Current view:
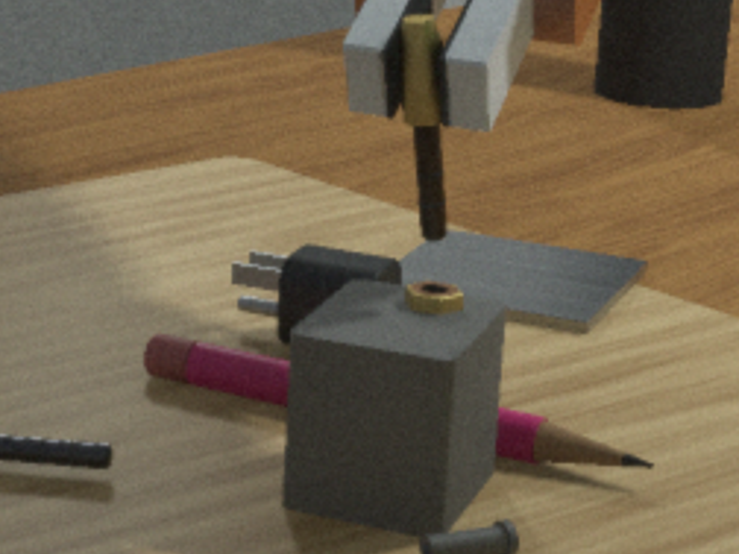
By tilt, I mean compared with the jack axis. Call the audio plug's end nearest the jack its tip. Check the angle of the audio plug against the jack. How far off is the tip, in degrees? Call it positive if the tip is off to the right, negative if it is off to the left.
+7.4°
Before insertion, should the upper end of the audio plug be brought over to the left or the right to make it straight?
right
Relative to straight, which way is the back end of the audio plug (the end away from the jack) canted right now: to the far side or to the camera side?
Camera side
